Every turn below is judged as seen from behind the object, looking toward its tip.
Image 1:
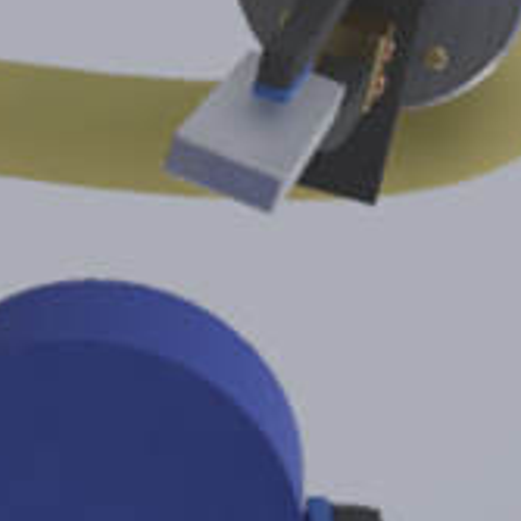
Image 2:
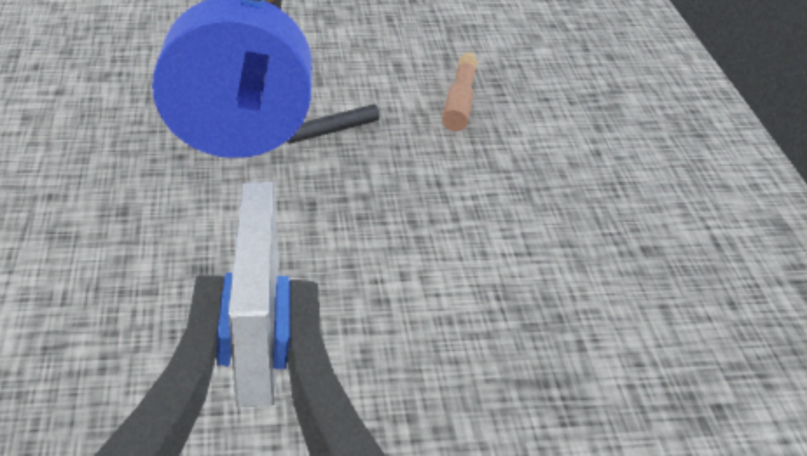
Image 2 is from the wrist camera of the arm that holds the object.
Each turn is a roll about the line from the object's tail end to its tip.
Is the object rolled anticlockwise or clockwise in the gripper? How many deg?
6.8° anticlockwise

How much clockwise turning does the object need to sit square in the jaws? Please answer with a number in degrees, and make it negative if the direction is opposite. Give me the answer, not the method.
6.8
